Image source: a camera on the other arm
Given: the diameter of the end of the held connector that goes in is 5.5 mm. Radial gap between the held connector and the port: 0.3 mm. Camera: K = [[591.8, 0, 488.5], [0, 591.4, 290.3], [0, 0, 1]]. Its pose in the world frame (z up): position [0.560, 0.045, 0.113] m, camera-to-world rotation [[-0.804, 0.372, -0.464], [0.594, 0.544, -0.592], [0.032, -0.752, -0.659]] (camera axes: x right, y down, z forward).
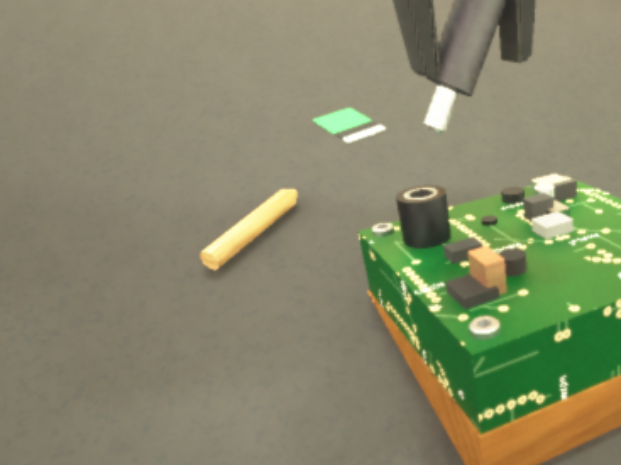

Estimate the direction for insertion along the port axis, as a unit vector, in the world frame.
[0.03, 0.24, -0.97]
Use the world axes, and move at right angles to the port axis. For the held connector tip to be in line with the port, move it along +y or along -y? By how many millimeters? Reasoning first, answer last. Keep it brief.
Move right ≈ -5.2 mm, along [-0.88, 0.47, 0.08]
Move to the far side ≈ -6.9 mm, along [-0.48, -0.85, -0.23]
y: -5.2 × 0.47 + -6.9 × -0.85 = 3.4 mm
=> +y, 3.4 mm
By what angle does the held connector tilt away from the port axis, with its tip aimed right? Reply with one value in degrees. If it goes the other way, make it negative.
-28
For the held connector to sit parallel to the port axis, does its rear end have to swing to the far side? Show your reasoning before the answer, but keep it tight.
If it were straight, the held connector would be seen about 77° from end-on
It's seen about 91° from end-on
Its rear end leans 91 - 77 = 14° to the far side, so its tip points to the near side
=> no
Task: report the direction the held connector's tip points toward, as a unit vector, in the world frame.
[0.54, 0.17, -0.82]
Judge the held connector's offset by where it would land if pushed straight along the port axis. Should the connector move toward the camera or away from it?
toward
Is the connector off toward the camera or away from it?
away
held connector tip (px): (433, 130)
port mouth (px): (420, 193)
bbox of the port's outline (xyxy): [408, 189, 433, 198]
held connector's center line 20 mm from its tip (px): (462, 50)
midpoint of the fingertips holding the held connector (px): (473, 67)
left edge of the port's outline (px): (408, 195)
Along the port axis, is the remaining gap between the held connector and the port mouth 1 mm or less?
no
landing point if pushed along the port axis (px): (440, 182)
